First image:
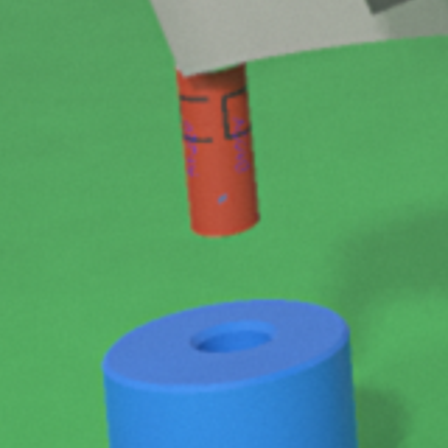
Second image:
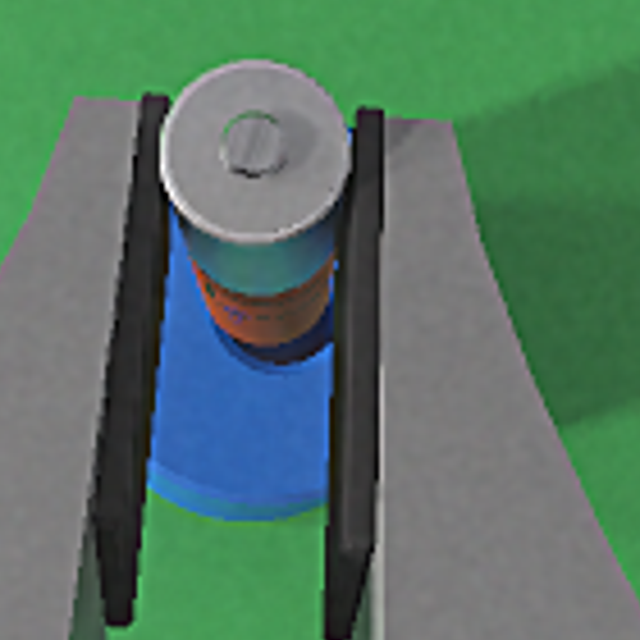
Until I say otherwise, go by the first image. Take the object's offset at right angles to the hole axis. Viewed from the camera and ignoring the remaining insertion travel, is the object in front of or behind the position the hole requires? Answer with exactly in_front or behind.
in_front
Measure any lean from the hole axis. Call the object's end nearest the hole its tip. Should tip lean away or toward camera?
toward
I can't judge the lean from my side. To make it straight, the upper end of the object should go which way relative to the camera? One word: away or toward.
away
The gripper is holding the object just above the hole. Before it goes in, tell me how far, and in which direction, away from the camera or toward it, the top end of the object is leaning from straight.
4 degrees, toward the camera
